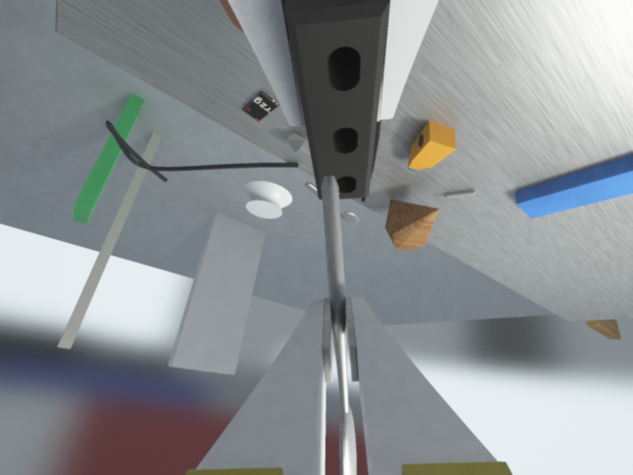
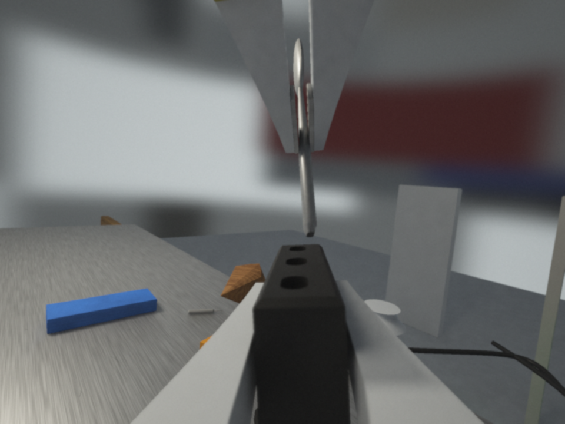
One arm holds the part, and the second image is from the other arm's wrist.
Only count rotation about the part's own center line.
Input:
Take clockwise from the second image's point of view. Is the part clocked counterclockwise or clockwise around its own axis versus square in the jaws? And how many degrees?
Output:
8 degrees clockwise

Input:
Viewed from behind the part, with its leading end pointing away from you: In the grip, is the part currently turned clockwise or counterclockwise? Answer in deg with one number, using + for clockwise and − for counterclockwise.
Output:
-8

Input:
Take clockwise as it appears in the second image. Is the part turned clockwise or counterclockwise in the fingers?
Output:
Clockwise

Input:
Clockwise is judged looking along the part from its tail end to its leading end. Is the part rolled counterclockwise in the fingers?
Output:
Yes
